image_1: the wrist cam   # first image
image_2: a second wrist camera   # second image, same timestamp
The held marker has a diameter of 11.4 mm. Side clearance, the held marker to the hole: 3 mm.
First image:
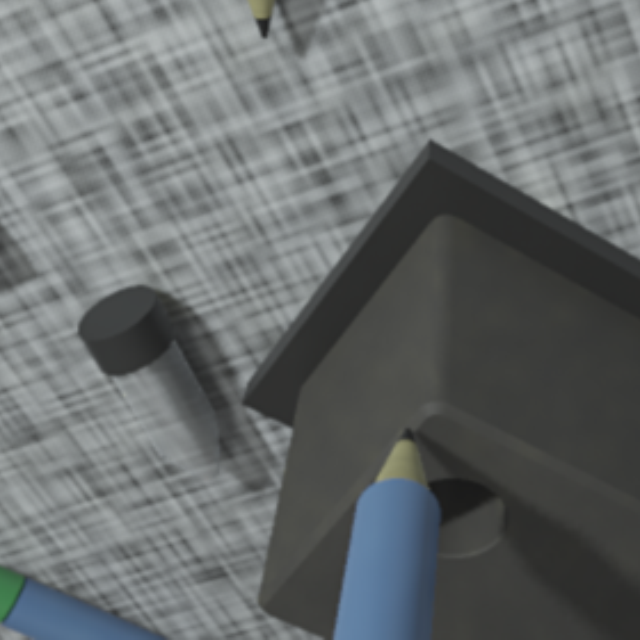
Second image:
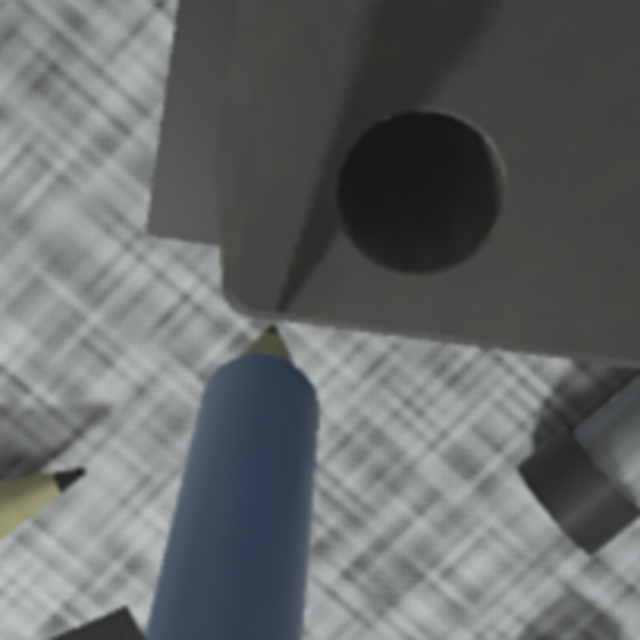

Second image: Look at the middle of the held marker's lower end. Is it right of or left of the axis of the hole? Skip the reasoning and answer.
left
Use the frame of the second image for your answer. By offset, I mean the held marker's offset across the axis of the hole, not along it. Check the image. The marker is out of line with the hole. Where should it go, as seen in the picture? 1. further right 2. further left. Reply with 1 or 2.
1
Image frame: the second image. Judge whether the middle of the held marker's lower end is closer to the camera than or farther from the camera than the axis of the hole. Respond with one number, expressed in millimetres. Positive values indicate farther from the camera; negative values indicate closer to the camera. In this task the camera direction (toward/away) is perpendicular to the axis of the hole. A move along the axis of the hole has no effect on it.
9.2
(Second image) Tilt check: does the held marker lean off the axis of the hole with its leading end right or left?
right
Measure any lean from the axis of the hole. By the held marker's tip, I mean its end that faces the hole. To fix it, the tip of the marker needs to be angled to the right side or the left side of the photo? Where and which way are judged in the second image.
It needs to be angled to the left side.
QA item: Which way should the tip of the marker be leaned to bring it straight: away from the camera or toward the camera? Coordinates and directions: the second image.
The tip should be leaned 2° away from the camera.
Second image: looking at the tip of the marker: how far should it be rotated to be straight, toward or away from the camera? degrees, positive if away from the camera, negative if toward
+2°
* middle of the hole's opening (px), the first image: [452, 519]
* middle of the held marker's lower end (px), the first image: [408, 431]
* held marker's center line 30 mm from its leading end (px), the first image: [390, 576]
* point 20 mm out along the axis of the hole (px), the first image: [449, 627]
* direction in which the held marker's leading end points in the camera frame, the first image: [0.01, -0.34, 0.94]
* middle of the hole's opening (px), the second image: [421, 192]
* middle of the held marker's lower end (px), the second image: [272, 329]
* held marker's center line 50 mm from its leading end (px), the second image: [229, 601]
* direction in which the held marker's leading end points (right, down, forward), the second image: [0.11, -0.32, 0.94]
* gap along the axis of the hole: 1.3 mm
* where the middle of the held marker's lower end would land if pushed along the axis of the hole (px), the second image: [272, 325]
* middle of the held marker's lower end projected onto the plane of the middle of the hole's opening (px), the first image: [408, 424]
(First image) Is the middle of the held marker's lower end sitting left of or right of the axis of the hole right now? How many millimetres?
left, 7.7 mm
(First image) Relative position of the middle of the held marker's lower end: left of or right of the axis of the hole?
left
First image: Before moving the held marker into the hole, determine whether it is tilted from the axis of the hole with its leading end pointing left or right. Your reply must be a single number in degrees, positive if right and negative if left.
1
